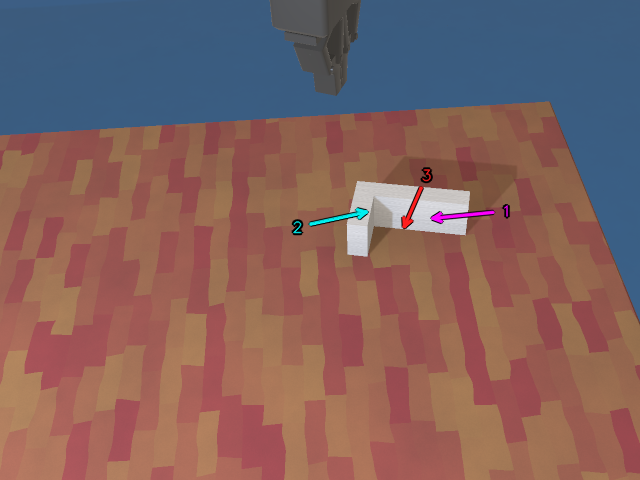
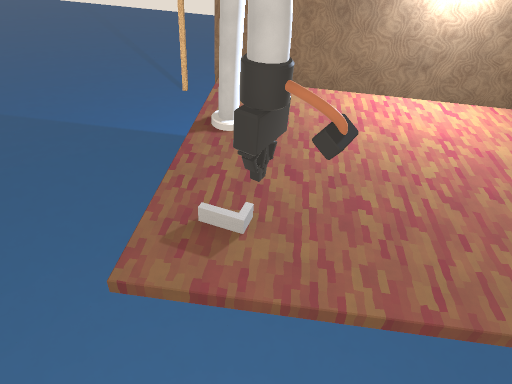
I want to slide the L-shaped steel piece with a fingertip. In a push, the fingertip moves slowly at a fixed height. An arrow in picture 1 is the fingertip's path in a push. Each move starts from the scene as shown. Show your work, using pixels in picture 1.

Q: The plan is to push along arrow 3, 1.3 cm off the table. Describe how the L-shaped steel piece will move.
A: Center of mass: (397, 212)
Path: (421, 187) to (404, 226)
Looking along the push, its line passes 0.9 cm left of the center of mass.
Pushing on the left turns it clockwise.
Answer: It slides, and turns clockwise by about 35° (seen from above).

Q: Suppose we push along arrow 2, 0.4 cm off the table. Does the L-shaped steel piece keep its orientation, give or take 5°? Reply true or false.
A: Center of mass: (397, 212)
Path: (310, 224) to (366, 212)
Looking along the push, its line passes 2.0 cm left of the center of mass.
Pushing on the left turns it clockwise.
Answer: false
